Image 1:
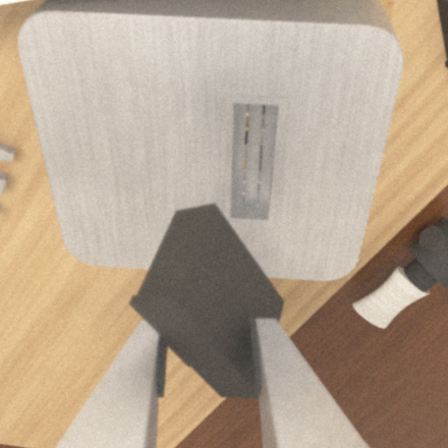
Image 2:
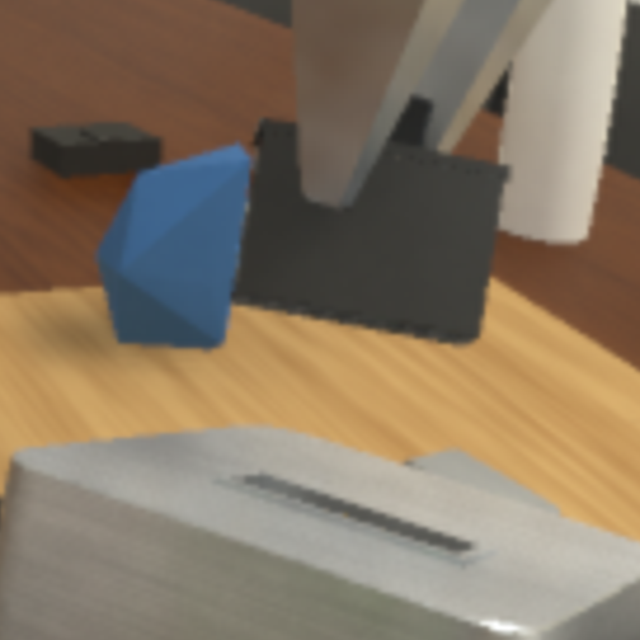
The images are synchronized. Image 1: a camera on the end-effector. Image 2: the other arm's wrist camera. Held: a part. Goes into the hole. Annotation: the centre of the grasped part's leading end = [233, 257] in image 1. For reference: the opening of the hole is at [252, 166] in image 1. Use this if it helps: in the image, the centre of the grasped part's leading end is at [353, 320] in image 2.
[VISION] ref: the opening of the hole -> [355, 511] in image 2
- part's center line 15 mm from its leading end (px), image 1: [216, 308]

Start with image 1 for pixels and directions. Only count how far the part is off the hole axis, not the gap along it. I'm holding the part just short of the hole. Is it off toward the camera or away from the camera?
It's off away from the camera.

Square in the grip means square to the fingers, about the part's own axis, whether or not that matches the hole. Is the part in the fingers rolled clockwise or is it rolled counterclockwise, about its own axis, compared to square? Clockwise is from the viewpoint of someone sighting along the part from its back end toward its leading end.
counterclockwise

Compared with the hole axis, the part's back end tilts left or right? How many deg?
left, 10.9°
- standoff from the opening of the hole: 26.9 mm

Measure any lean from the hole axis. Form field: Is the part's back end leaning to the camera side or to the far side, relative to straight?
The back end leans 9.8° to the far side.
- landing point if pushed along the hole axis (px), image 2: [311, 492]

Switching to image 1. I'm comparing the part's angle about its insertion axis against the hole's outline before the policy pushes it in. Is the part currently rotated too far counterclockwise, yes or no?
Yes.

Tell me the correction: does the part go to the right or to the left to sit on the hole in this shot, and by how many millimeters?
To the right, 2.8 millimeters

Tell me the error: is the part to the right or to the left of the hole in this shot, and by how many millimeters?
To the left, 2.8 millimeters
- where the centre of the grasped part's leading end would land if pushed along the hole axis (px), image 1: [240, 191]
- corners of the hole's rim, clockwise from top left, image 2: [230, 478], [263, 473], [481, 545], [456, 554]
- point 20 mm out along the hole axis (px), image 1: [249, 212]
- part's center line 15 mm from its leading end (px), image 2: [369, 224]
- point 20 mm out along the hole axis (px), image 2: [388, 381]
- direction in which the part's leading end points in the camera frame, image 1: [0.27, -0.73, 0.63]

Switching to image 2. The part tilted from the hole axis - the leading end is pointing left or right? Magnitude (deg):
right, 4.5°

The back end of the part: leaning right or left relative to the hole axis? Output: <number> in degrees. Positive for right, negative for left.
-4.5

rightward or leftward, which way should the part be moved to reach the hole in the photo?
rightward

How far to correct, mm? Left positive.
-7.1 mm
